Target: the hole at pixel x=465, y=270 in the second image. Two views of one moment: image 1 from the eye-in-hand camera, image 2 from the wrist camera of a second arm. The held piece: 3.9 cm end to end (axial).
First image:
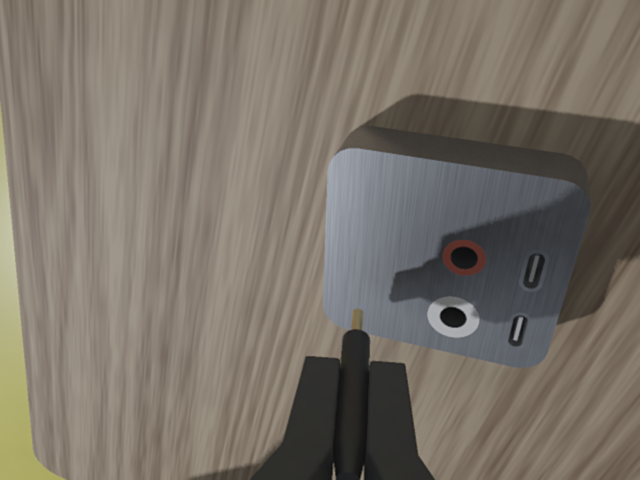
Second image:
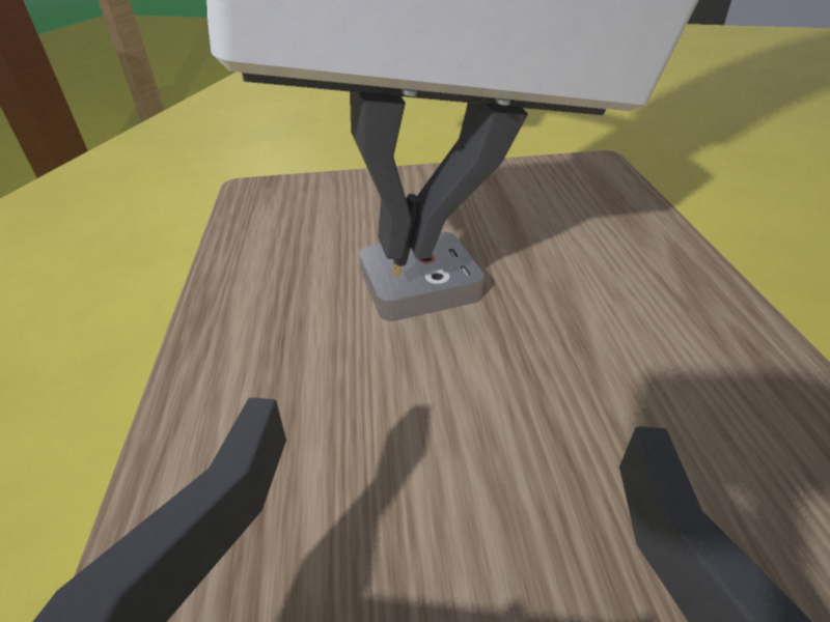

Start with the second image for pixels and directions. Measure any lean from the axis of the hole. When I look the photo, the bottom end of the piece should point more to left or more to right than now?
right

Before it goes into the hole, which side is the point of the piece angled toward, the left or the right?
It's angled toward the left.

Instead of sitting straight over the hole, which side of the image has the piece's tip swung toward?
Left

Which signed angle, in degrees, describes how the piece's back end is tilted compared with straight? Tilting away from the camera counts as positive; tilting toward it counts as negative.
-2°

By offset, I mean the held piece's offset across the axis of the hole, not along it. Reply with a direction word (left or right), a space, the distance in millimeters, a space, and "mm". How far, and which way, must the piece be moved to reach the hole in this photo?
right 32.5 mm

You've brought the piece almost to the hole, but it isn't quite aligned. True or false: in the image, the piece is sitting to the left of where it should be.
True

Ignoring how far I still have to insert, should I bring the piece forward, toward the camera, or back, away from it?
I should bring it back.

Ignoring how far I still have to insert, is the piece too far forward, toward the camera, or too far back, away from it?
It's too far forward.

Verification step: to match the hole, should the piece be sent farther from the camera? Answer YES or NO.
YES
